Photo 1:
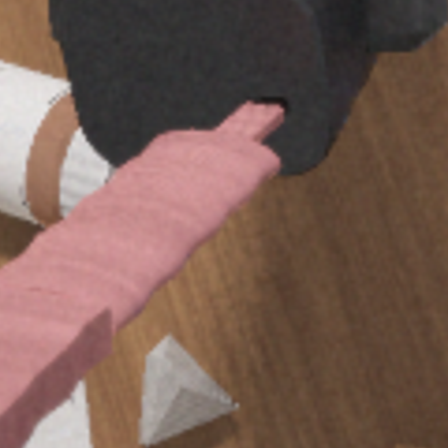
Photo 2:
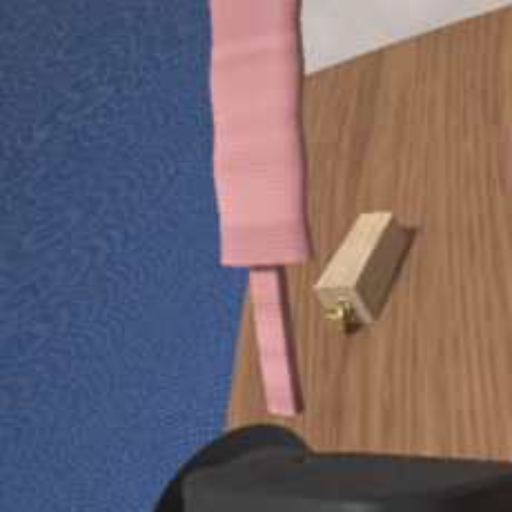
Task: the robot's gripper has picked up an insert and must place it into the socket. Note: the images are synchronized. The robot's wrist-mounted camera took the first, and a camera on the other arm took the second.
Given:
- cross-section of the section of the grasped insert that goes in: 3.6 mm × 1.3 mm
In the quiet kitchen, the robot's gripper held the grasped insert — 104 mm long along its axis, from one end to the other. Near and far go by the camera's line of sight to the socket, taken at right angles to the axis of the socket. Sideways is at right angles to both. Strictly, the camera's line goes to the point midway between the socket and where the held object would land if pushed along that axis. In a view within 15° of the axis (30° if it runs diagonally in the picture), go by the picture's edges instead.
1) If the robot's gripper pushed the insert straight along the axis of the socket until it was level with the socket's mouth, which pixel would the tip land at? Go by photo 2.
[288, 462]
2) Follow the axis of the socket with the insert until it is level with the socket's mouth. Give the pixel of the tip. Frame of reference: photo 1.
[278, 89]
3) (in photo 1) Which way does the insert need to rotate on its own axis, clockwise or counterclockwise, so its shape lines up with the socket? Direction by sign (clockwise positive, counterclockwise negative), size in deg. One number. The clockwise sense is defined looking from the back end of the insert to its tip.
-7
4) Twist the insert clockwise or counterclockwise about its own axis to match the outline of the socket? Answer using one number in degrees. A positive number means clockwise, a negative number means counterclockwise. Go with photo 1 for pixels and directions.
-7
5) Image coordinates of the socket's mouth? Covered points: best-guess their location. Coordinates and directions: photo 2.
[313, 461]
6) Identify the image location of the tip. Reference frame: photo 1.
[264, 112]
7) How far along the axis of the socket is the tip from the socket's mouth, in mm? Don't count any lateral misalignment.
3.9 mm
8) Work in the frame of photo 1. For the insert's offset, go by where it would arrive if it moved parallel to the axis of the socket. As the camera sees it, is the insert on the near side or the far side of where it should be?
the near side
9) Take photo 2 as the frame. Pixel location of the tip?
[287, 412]
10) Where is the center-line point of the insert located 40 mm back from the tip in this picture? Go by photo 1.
[64, 295]
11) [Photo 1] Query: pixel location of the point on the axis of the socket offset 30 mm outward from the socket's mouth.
[150, 310]
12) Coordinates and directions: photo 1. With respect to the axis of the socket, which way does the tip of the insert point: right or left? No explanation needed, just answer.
Right
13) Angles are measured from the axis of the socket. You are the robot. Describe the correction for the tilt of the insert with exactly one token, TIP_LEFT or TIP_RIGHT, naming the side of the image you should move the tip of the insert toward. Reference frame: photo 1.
TIP_LEFT
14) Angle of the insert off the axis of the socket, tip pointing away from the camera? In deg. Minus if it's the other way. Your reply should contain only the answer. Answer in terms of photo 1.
10
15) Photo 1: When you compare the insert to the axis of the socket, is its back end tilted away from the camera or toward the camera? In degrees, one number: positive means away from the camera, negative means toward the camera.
-10
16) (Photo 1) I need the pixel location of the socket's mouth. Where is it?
[267, 106]
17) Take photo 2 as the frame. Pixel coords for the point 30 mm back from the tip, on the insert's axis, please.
[255, 20]
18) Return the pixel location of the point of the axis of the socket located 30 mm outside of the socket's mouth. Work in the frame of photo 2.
[328, 82]
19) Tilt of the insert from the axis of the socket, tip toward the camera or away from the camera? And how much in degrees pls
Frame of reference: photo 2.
Away, 10 deg
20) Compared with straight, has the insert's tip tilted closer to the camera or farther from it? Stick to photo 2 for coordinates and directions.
Farther from the camera.
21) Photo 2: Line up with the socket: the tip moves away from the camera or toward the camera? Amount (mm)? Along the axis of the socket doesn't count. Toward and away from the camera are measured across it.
Away, 0.4 mm
